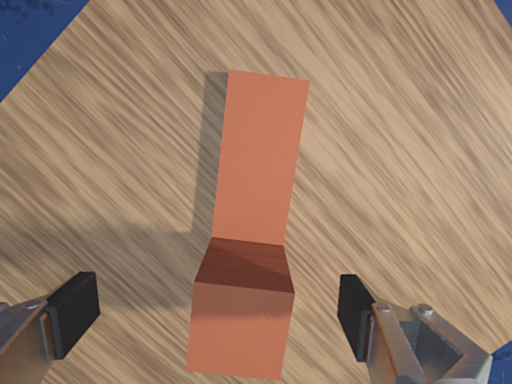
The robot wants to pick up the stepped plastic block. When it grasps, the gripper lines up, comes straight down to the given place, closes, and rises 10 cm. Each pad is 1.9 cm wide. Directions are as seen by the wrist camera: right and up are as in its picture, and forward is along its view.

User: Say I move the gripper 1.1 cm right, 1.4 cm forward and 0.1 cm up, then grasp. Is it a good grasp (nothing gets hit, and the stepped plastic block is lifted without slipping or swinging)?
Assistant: Yes.
